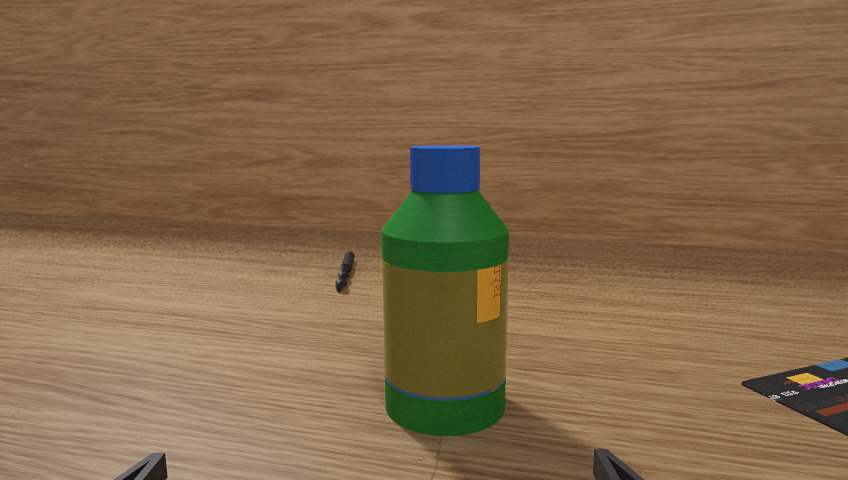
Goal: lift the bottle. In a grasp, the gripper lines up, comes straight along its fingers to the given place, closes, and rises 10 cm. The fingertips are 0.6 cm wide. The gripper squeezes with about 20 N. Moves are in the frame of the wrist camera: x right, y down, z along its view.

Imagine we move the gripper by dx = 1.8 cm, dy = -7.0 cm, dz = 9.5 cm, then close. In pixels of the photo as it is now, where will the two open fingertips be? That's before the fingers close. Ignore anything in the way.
[322, 189] and [567, 187]

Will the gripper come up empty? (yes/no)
yes

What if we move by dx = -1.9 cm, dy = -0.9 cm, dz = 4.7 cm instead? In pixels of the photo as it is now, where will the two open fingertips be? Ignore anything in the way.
[172, 376] and [485, 373]

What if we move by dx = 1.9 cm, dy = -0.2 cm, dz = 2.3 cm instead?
[277, 423] and [639, 420]
